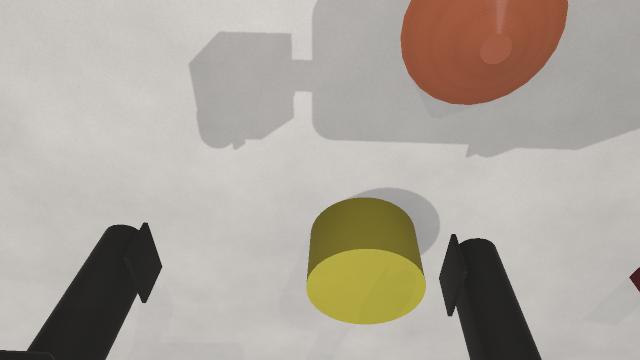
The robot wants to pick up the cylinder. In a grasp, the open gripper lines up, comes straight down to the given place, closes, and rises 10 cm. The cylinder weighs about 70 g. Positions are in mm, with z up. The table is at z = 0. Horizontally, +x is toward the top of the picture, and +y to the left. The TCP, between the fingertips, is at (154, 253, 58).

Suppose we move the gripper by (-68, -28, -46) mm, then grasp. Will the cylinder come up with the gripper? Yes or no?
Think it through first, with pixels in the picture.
Open fingertips: (270, 273) and (456, 281)
Their height above the table: 12 mm
Way in: clear.
The fingers overlap it by 21 mm from their tips.
Width at the pads: 51 mm
Once gripped, the pads press on it about 15° from head-on.
Weight: about 70 g
Center of mass: (363, 261), 18 mm horizontally from the middle of where it's gripped
The pads can hold that.
Answer: Yes
